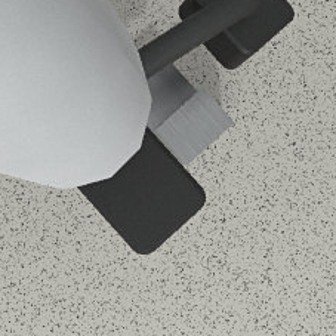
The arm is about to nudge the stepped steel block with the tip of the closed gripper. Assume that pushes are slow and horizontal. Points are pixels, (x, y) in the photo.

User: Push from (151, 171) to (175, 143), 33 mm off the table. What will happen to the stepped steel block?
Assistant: It slides, and turns counterclockwise by about 5° (seen from above).
